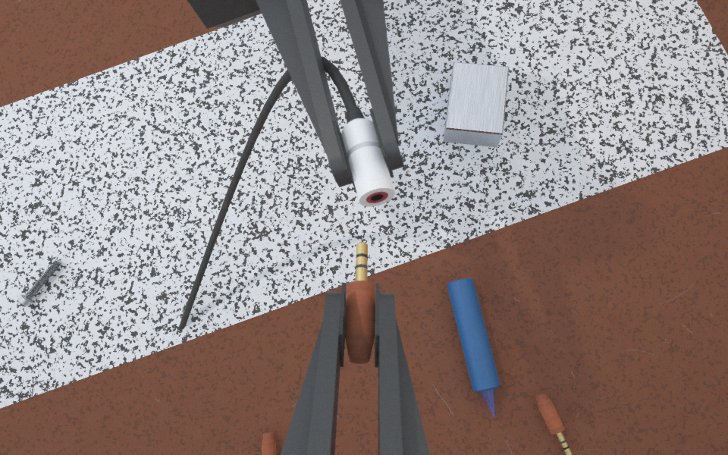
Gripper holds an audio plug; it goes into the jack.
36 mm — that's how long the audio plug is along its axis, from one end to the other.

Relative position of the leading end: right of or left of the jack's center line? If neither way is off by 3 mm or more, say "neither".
Left
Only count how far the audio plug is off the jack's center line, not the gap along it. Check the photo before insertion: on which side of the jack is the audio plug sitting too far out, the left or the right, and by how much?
The left, 8 mm
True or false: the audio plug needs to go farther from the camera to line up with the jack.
False
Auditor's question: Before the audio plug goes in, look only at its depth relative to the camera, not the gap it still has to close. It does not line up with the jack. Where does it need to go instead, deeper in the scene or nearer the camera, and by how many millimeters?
Nearer the camera, 5 mm
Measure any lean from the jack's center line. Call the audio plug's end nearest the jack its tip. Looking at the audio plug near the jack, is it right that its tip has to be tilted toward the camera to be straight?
Yes
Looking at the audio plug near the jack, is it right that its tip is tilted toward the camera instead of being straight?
No
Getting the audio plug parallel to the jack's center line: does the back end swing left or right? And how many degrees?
Right, 14°
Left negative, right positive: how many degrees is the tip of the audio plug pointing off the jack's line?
14°
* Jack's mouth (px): [377, 197]
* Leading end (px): [362, 243]
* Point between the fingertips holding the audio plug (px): [360, 299]
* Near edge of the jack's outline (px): [376, 194]
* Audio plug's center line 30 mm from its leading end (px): [359, 339]
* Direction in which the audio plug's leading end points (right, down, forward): [0.02, -0.87, 0.49]
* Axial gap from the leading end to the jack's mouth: 11 mm
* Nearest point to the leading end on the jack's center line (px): [386, 230]
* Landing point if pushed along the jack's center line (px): [353, 211]
